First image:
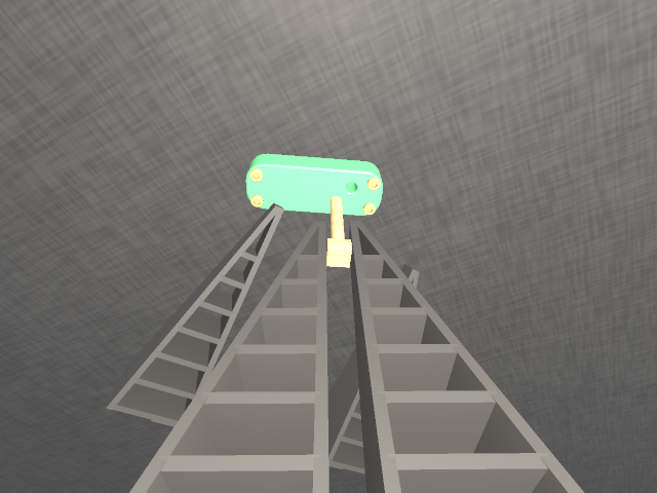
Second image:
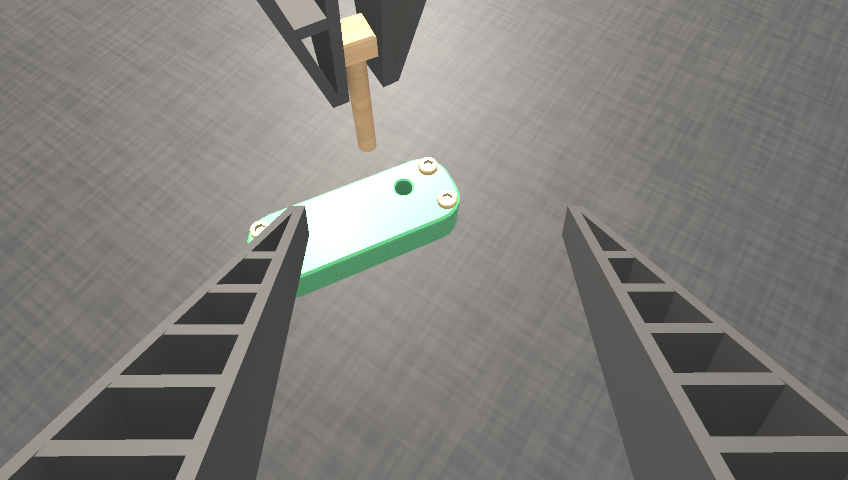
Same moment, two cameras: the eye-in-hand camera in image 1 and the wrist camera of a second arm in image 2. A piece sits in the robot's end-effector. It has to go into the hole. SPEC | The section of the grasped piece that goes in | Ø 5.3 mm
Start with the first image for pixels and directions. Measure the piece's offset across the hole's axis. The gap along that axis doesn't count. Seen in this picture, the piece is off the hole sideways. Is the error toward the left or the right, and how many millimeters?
Toward the left, 8.0 mm
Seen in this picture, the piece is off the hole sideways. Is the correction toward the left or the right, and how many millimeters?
Toward the right, 8.0 mm
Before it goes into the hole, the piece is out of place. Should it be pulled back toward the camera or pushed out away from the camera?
Pushed out
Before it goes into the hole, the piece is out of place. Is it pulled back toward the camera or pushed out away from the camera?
Pulled back
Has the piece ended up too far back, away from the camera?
No
